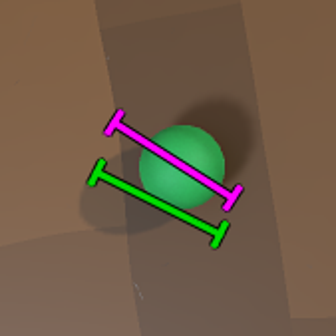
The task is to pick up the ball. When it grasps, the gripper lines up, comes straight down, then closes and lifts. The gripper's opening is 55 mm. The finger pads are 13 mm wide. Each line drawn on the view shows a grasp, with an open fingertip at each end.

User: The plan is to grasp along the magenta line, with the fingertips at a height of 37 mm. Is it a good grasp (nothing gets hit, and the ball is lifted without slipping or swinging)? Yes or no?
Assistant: No
